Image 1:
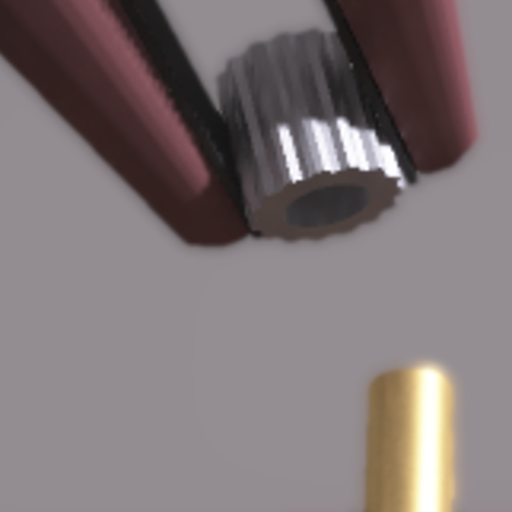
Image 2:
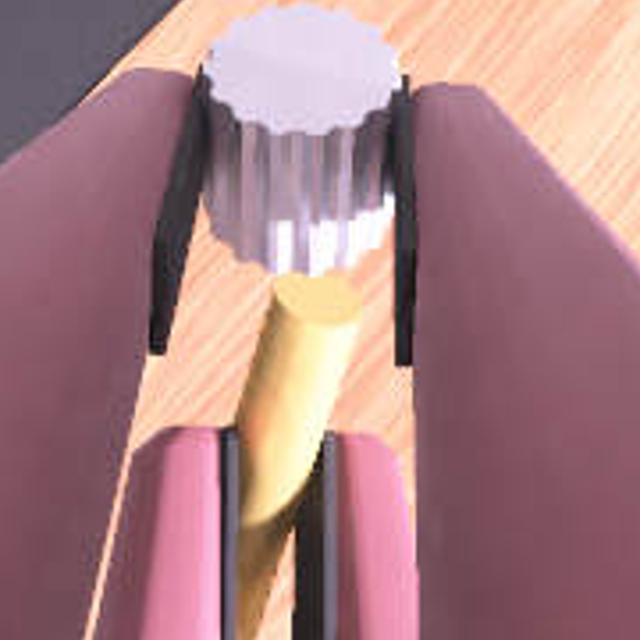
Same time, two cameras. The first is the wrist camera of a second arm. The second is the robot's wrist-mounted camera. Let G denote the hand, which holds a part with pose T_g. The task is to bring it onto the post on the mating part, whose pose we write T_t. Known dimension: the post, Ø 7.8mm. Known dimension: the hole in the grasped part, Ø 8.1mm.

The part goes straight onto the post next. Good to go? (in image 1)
Not yet. Swing the part's rear end 16° right and 9° to the far side, pivoting on its leading end. Shift the part 8.2 mm right and 7.9 mm to the far side. Then push it straight on.
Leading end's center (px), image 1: (327, 206)
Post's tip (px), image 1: (410, 389)
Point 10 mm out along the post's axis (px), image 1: (413, 296)
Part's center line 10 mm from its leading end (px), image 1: (301, 112)
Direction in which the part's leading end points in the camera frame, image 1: [0.25, 0.91, -0.34]
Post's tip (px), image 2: (319, 297)
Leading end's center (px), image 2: (298, 206)
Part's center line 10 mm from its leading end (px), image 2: (300, 111)
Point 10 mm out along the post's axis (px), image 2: (350, 199)
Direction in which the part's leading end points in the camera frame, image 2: [-0.03, 0.80, 0.59]
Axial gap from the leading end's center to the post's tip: 14.5 mm
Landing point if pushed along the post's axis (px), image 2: (252, 355)
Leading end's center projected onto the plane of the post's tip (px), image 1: (320, 341)
